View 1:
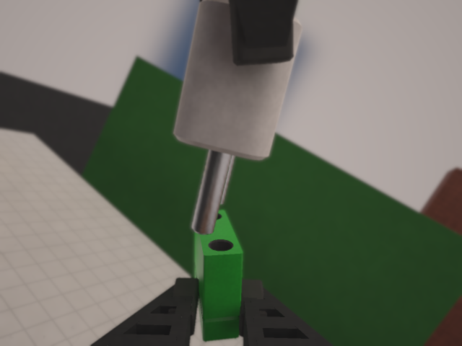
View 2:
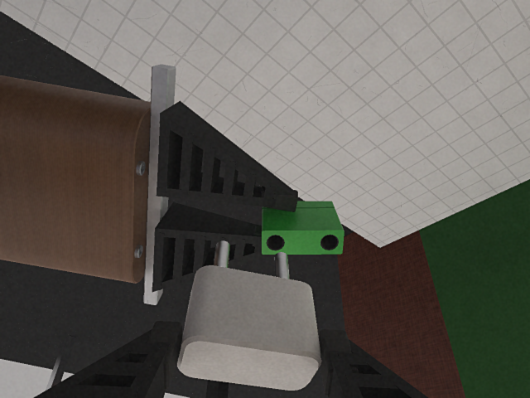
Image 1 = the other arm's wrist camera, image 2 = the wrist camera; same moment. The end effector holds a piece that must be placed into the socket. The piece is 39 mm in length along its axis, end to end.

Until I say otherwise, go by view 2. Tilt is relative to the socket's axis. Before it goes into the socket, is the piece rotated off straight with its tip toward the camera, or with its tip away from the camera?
It's rotated with its tip toward the camera.
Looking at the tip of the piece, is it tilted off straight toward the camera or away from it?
Toward
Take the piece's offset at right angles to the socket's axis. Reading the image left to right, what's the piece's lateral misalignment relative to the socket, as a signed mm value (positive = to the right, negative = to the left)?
-16.9 mm
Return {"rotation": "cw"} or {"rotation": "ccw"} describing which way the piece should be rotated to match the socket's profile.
{"rotation": "ccw"}
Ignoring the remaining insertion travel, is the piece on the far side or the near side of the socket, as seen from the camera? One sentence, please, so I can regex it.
It is on the near side.
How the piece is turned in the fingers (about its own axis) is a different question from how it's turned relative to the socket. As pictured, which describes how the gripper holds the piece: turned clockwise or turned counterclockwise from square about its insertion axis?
It's held turned clockwise from square.
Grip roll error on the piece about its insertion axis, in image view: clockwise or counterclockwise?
clockwise
